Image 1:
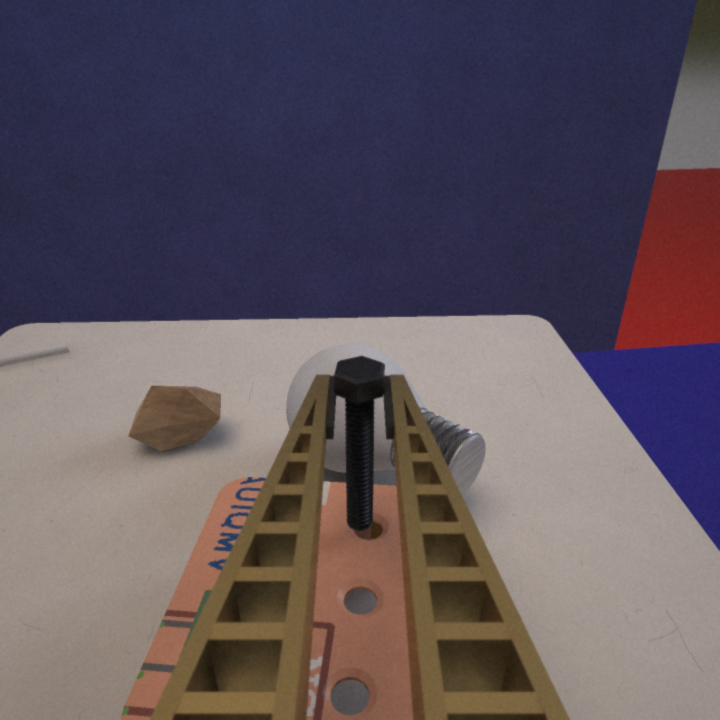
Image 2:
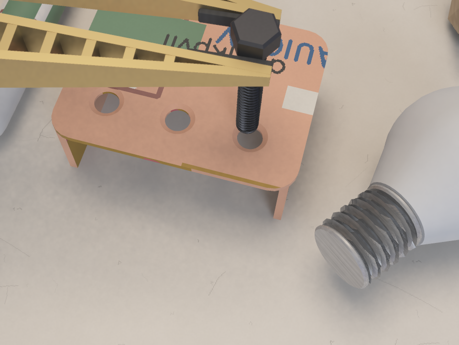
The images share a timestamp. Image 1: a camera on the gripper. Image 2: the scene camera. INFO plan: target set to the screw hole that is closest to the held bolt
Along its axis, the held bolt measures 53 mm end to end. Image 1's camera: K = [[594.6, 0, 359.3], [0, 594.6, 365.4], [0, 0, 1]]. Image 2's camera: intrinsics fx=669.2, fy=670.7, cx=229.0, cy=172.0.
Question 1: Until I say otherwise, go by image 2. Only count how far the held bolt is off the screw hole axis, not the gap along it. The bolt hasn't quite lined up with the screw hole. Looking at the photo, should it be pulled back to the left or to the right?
It should be pulled back to the right.
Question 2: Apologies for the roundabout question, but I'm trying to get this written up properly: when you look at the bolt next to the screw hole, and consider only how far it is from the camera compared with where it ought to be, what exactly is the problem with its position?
It's too far from the camera
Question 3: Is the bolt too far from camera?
Yes
